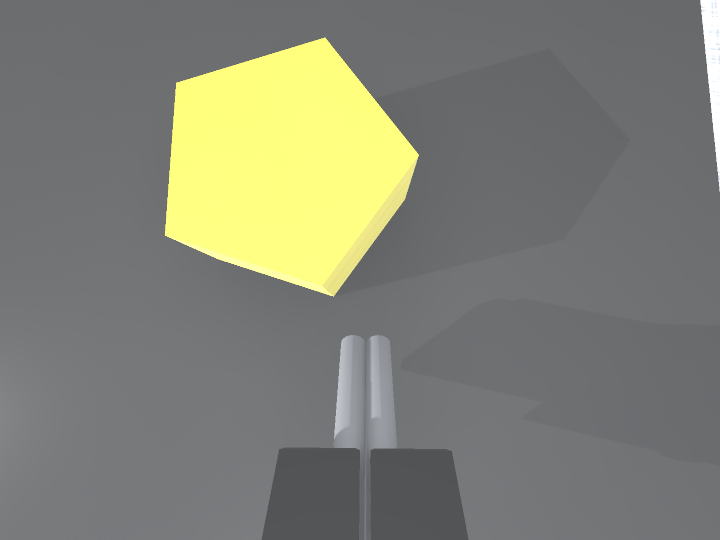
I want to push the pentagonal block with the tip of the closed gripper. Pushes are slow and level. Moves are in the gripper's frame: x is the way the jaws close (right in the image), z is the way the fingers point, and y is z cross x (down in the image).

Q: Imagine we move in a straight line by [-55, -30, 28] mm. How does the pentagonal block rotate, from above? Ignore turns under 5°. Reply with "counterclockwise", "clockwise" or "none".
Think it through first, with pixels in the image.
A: The push goes from [365, 357] to [201, 231].
In the image, it goes mostly left.
The center of mass is at [293, 181]. Projected to the push's height, it's at [296, 185].
The push's line passes below the center of mass.
Pushing left, below the center of mass, turns it clockwise.
Answer: clockwise

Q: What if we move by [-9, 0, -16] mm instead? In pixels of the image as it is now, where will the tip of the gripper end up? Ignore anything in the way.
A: [333, 402]
